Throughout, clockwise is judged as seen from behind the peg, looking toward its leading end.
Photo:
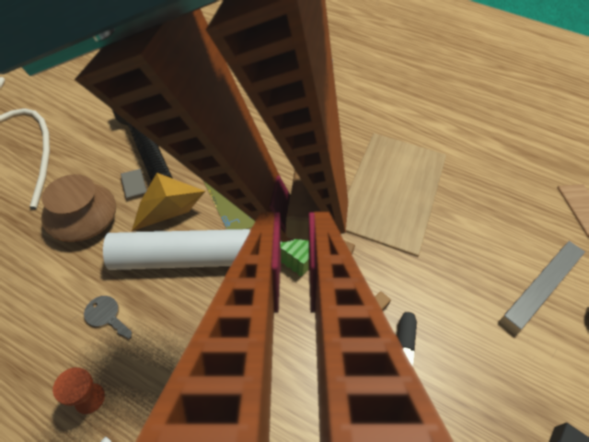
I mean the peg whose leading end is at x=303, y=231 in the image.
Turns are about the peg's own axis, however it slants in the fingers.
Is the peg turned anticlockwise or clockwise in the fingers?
Anticlockwise
